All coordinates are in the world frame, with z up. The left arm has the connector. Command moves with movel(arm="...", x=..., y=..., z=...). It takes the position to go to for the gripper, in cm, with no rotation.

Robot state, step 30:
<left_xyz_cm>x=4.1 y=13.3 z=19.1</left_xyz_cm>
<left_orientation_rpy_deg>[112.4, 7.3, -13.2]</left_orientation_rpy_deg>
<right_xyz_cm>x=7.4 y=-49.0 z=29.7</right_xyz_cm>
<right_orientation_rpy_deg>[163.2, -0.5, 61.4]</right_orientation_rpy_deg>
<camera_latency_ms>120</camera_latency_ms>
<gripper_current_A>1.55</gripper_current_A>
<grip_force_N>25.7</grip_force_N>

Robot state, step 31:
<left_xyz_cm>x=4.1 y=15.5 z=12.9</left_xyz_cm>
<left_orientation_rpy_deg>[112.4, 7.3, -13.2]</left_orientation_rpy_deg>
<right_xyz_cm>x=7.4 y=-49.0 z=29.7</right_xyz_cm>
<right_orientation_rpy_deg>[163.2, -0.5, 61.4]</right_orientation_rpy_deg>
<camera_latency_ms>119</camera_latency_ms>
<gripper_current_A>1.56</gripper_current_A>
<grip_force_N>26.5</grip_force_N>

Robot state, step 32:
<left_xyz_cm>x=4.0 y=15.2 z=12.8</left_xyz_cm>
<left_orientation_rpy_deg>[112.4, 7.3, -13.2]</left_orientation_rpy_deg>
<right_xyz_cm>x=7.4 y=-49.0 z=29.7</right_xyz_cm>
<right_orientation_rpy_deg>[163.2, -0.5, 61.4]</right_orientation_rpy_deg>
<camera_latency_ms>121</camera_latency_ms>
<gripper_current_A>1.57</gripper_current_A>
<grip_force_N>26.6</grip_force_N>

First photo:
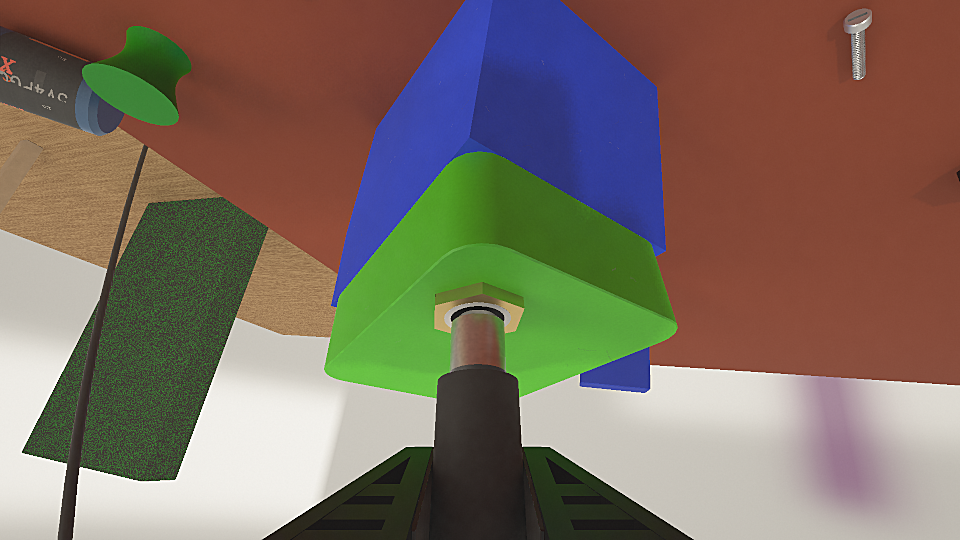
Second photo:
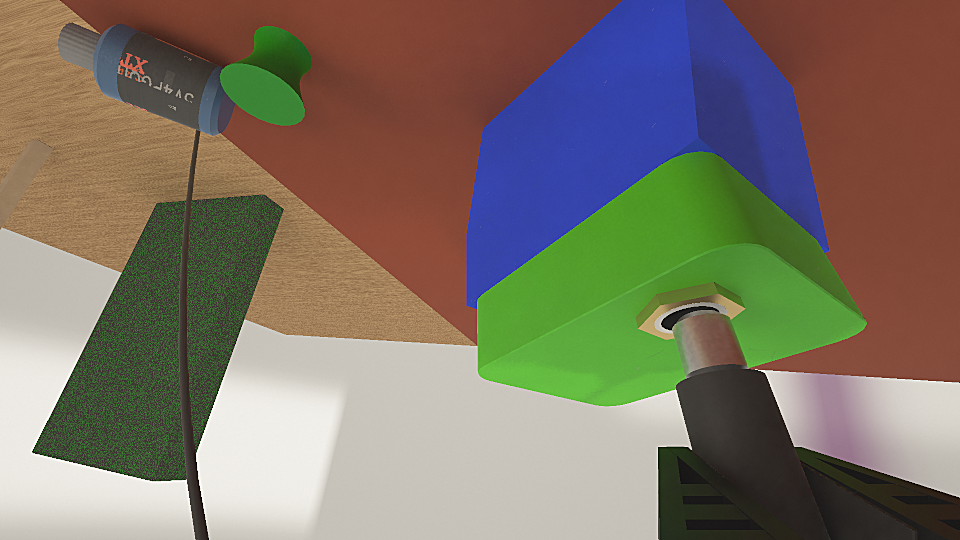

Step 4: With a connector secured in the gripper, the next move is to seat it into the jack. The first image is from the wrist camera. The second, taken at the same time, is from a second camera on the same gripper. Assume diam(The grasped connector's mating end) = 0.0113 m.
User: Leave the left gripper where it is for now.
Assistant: movel(arm="left", x=4.0, y=15.2, z=12.8)
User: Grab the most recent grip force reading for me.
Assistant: 26.6 N
